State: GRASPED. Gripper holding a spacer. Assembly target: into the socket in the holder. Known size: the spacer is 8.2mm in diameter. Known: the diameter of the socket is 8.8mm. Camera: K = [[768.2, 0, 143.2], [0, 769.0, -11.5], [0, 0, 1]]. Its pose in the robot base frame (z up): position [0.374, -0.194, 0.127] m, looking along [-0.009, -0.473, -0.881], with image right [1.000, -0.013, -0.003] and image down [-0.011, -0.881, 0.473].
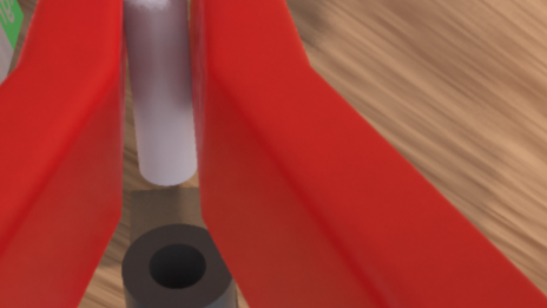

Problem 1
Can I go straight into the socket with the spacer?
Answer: Yes. It's lined up and straight, so slide it straight in.
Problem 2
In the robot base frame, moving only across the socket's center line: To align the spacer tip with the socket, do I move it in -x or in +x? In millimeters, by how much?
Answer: +x, 0.1 mm
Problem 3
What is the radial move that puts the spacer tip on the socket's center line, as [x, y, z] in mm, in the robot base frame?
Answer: [0.1, 0.0, 0.0]
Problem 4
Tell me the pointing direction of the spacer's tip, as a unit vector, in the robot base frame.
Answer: [0.07, -1.00, 0.00]
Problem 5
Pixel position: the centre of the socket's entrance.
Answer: (177, 265)
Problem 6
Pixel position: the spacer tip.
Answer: (168, 165)
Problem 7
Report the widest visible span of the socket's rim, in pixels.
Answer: 57 px
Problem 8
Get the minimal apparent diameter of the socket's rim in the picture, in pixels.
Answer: 45 px
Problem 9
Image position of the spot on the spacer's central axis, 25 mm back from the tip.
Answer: (155, 11)
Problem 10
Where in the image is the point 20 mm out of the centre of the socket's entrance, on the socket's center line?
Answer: (168, 164)
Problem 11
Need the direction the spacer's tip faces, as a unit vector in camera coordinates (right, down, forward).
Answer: [0.08, 0.88, 0.47]
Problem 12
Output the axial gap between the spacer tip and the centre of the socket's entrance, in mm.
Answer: 19.9 mm
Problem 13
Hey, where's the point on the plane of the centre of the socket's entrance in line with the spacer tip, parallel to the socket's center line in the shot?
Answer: (176, 265)
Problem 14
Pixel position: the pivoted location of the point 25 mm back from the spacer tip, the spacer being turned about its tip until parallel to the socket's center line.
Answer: (155, 11)
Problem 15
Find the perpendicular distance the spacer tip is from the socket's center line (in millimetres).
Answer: 0.1 mm
